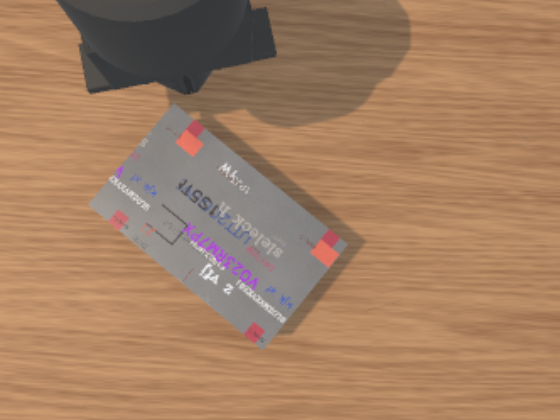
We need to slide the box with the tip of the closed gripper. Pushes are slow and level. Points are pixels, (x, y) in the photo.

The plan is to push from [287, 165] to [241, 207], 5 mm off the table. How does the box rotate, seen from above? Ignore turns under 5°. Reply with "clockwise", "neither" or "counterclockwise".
neither
